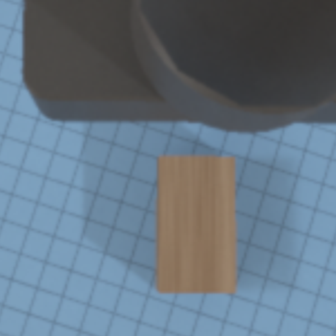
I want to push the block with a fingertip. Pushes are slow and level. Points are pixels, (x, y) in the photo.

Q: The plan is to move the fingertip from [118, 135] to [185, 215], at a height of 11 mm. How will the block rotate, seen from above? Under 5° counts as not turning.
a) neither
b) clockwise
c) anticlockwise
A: b
